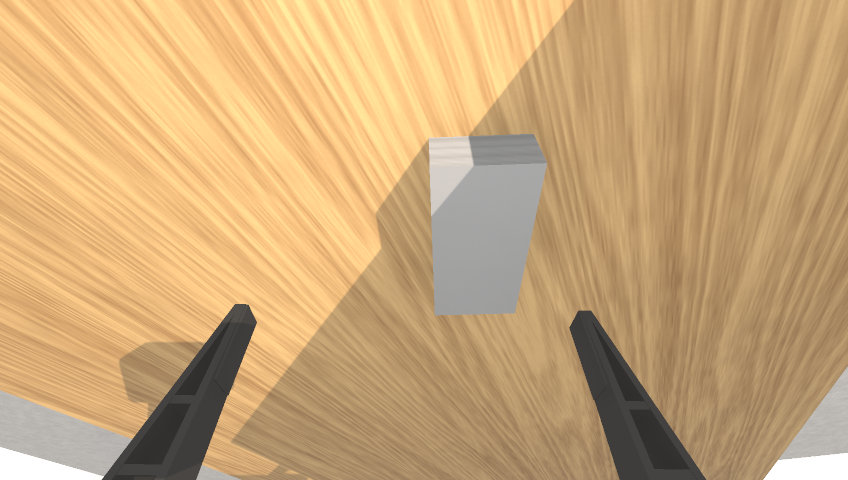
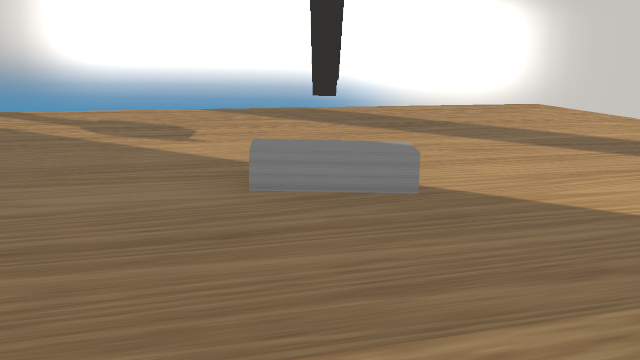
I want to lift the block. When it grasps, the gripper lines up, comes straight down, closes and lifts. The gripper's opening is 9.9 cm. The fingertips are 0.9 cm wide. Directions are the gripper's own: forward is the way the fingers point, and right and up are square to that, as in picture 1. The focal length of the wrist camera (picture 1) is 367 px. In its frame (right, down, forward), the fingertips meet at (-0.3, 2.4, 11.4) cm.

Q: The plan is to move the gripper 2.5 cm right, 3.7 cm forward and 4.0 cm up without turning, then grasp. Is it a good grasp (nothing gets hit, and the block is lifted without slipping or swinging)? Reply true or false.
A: true
